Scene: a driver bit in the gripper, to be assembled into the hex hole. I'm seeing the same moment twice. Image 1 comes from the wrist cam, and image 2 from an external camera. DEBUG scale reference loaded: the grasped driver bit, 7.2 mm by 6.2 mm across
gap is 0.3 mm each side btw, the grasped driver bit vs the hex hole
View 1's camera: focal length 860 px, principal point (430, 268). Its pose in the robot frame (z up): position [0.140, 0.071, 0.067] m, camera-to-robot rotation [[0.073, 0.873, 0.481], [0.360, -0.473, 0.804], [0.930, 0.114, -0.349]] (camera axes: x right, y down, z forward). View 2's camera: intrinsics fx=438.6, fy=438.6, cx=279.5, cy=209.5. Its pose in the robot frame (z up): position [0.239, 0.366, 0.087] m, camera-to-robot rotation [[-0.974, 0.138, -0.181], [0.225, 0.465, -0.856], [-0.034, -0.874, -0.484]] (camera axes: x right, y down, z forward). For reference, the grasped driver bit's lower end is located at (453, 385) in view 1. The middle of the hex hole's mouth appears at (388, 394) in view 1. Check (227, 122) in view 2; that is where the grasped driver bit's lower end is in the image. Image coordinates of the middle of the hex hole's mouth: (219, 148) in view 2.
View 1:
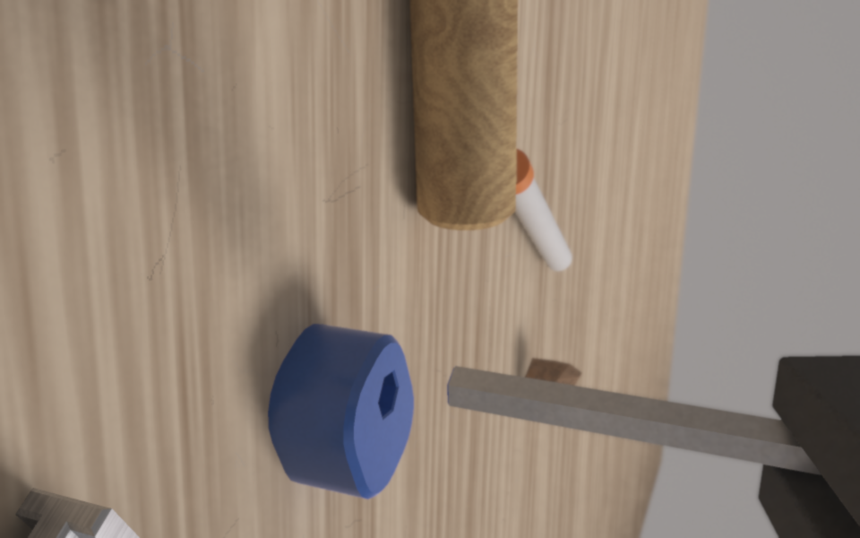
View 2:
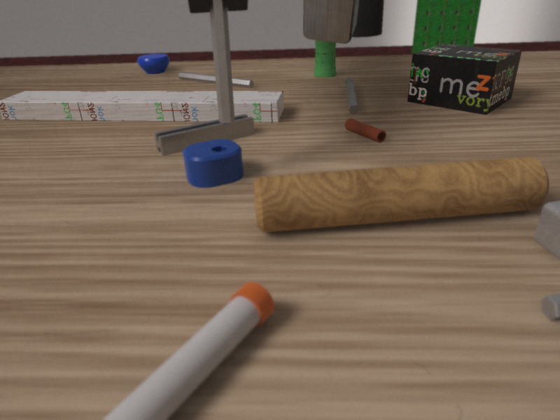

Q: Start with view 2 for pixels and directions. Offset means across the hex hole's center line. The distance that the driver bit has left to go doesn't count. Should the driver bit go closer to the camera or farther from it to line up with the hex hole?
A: Closer

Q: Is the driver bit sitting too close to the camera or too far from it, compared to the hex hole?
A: Too far

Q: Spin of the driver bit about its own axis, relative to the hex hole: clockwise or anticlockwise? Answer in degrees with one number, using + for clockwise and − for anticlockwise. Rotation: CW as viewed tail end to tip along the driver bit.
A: 20

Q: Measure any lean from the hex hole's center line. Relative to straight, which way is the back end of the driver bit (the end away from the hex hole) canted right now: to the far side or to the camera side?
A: Far side

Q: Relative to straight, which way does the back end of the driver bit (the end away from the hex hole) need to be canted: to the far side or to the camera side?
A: Camera side
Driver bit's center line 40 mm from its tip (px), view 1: (722, 433)
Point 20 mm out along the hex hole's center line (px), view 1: (506, 415)
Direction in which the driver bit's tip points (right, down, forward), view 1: [-0.92, -0.11, 0.38]
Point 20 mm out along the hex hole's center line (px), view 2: (214, 105)
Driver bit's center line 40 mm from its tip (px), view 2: (219, 26)
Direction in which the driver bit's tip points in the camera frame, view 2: [0.02, 0.89, 0.45]
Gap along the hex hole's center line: 11.9 mm
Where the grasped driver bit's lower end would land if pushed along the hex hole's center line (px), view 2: (229, 146)
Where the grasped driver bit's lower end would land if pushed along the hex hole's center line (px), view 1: (384, 373)

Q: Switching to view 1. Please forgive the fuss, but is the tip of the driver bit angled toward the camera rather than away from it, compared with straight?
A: No

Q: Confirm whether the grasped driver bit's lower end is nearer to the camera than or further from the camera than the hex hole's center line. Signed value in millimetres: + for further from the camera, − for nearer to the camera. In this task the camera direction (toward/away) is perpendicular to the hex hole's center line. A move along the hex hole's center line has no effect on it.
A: -3.6
